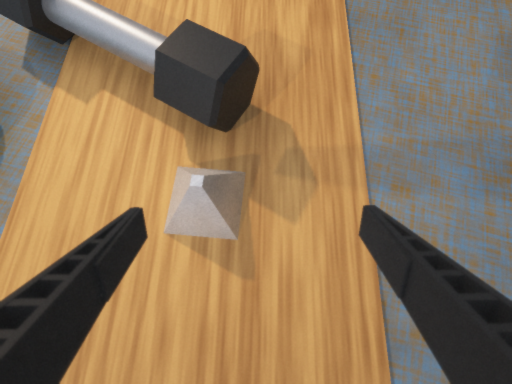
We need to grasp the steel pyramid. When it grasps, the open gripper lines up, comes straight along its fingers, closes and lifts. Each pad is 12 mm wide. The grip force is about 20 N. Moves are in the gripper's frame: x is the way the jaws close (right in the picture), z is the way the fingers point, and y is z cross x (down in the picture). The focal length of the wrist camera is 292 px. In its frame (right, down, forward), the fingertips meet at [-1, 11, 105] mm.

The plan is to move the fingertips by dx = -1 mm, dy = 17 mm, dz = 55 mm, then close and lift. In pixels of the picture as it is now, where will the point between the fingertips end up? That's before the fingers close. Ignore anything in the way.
[250, 200]

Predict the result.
A finger hits the steel pyramid on the way in.

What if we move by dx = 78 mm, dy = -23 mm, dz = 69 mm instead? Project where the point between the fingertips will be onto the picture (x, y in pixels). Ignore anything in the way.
[395, 122]

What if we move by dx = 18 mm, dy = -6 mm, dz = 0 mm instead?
[303, 205]
